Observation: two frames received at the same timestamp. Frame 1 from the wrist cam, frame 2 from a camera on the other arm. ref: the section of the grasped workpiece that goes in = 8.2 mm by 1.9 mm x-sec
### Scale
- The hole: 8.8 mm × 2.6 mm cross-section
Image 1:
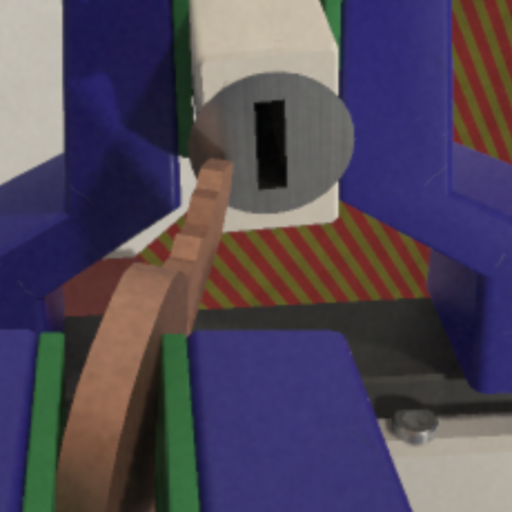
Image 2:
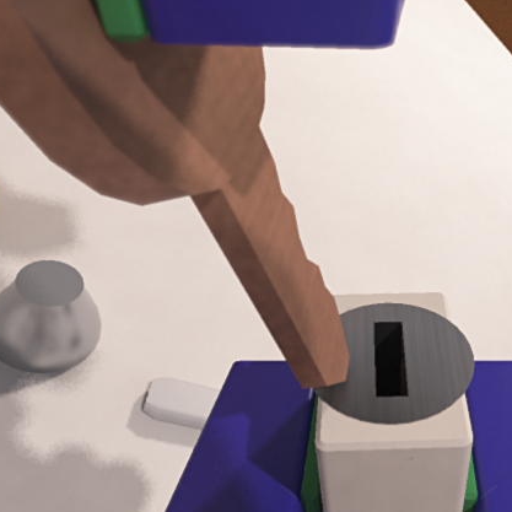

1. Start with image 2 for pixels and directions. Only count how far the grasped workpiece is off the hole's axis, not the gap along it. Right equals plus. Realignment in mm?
4.5 mm
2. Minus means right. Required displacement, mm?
-4.5 mm
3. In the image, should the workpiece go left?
No
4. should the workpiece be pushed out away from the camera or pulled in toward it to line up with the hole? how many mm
pushed out away from the camera, 1.7 mm
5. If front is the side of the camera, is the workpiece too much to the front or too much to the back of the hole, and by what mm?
Too much to the front, 1.7 mm.
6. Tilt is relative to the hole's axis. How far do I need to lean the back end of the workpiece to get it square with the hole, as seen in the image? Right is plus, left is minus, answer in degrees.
16°
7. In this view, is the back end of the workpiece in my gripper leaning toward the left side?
Yes
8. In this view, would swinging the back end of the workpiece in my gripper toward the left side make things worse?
Yes
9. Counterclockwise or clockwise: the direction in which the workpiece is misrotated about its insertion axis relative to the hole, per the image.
clockwise
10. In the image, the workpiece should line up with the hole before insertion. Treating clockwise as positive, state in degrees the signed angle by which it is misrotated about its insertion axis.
+7°
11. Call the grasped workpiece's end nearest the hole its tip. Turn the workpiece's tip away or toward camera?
toward
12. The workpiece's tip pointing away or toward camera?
away
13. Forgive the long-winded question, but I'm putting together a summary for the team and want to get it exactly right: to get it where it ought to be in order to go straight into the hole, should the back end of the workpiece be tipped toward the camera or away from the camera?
Away
